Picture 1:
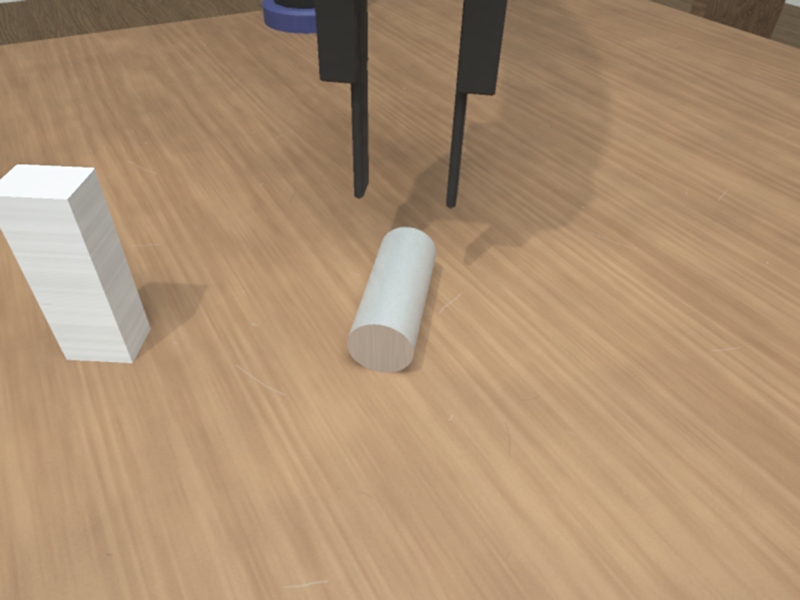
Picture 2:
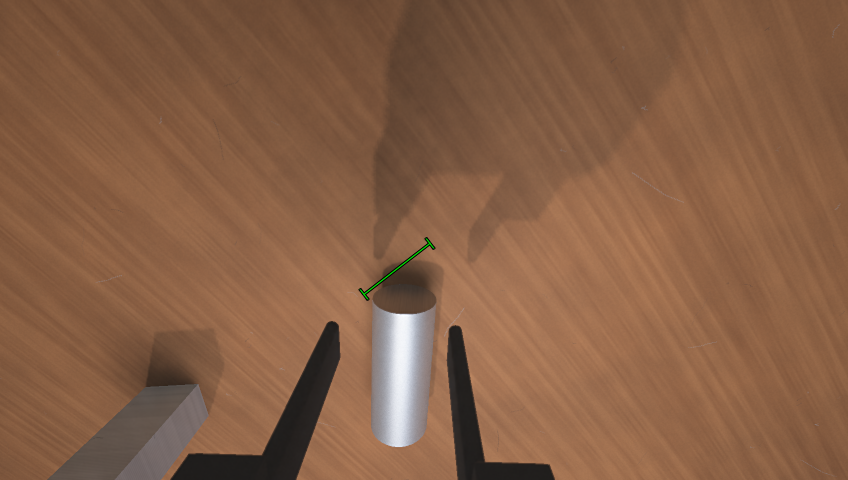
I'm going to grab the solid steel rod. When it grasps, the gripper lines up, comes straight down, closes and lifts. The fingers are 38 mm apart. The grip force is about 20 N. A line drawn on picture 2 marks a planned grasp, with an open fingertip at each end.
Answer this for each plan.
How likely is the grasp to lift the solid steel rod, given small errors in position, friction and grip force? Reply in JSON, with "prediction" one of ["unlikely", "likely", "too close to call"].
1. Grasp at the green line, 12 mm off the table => {"prediction": "unlikely"}
